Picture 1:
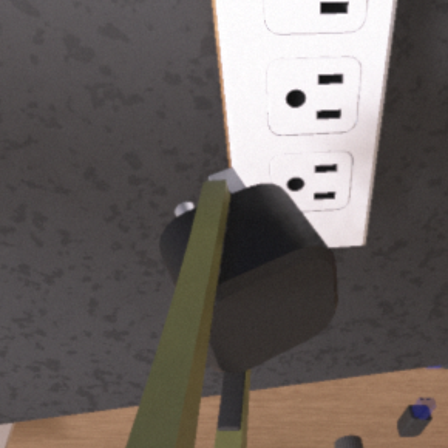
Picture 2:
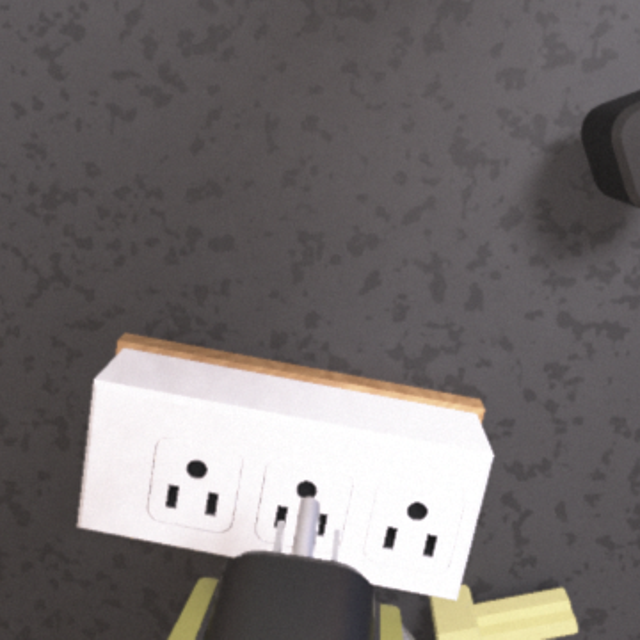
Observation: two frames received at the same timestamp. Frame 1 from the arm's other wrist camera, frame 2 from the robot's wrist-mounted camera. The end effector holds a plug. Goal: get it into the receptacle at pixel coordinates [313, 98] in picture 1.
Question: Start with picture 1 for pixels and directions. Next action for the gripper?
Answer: Tilt the plug's back end 20.6° left and 2.3° towards the camera, pivoting on its tip. Turn it 6.3° clockwise, as seen from its back end. Shift the plug 33.1 mm right and 1.3 mm away from the camera. Then guide it straight in.
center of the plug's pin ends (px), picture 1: (206, 199)
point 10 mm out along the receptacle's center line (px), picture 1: (318, 113)
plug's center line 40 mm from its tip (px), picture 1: (274, 317)
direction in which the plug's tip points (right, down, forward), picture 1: [-0.46, -0.61, 0.65]
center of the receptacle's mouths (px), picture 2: (303, 506)
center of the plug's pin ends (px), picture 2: (309, 518)
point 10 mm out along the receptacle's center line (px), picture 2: (301, 529)
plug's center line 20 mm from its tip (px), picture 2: (295, 615)
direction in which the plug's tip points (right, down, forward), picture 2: [0.12, -0.50, 0.86]
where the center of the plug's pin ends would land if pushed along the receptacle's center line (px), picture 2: (319, 410)
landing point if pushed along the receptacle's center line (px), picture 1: (210, 104)
